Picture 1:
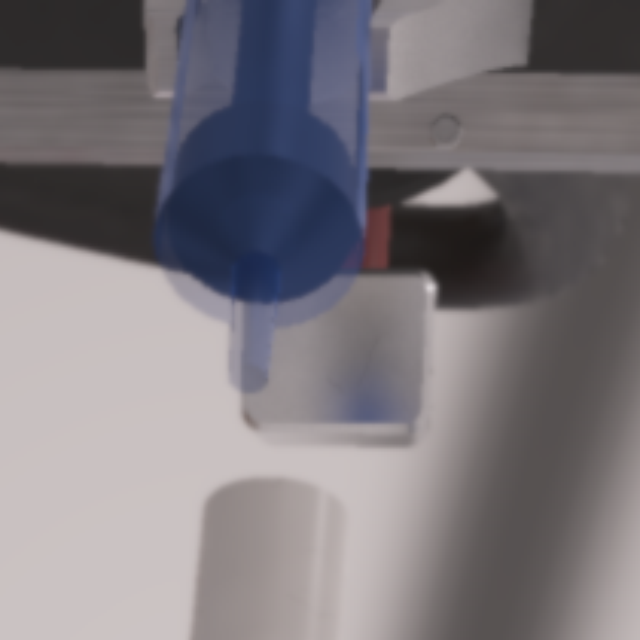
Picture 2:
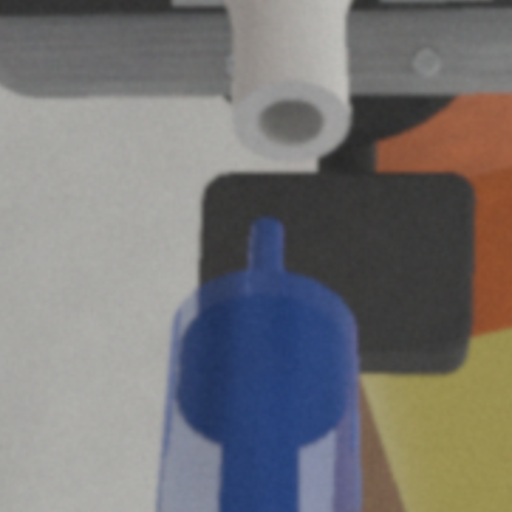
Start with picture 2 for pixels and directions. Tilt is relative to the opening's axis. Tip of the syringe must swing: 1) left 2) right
1
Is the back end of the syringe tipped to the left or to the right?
left
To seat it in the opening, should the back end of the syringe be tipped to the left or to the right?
right
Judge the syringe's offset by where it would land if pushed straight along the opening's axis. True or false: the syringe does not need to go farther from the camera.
True
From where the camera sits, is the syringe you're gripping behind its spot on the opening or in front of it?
Behind
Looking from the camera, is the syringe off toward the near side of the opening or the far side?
Far side
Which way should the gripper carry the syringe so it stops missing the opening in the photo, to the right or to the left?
It should carry it to the right.
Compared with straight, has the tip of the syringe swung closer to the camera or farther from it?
farther
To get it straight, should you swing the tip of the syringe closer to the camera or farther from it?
closer
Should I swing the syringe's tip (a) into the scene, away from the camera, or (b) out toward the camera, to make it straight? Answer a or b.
b
